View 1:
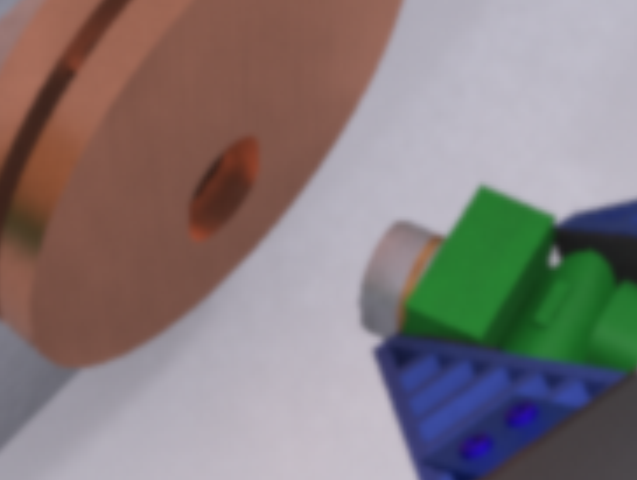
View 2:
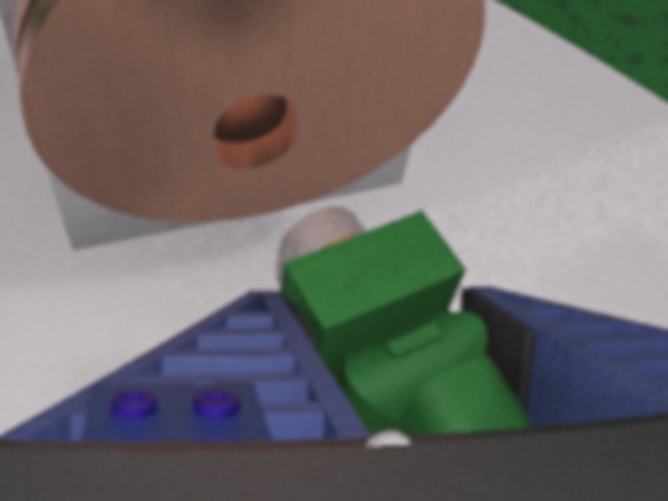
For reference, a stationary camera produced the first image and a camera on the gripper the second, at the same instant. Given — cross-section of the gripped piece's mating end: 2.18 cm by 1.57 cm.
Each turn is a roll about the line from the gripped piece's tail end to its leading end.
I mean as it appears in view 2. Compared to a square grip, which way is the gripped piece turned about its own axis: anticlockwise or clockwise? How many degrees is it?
3 degrees anticlockwise

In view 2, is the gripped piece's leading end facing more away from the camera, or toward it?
away
